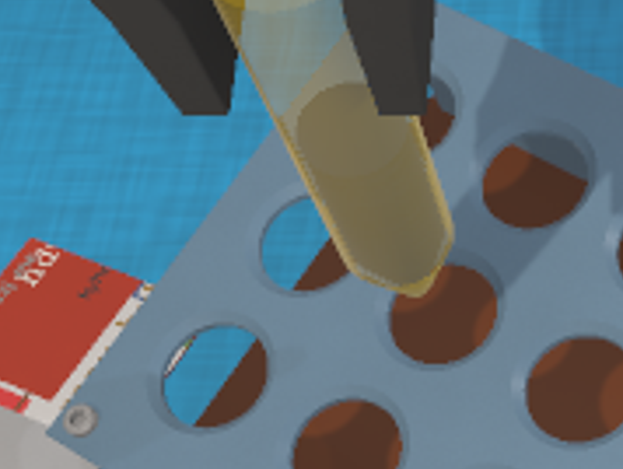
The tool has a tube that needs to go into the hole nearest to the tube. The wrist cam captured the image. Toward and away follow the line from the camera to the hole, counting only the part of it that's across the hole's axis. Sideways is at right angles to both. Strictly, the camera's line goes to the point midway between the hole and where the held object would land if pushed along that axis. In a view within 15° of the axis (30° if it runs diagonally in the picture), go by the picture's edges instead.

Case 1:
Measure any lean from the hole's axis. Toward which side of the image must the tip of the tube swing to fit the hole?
Right

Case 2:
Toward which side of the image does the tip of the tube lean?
Left

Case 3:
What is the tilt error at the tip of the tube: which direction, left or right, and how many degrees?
Left, 7°
